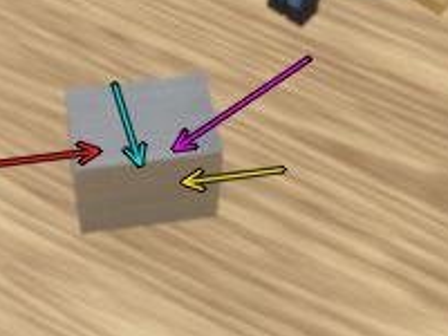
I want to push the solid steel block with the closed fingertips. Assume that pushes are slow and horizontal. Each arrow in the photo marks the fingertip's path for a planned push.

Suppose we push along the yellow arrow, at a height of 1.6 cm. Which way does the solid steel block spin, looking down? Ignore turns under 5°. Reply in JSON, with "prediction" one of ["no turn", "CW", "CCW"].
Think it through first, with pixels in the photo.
The push goes from [282, 169] to [183, 182].
In the photo, it goes mostly left.
The center of mass is at [142, 154].
The push's line passes below the center of mass.
Pushing left, below the center of mass, turns it clockwise.
Answer: {"prediction": "CW"}
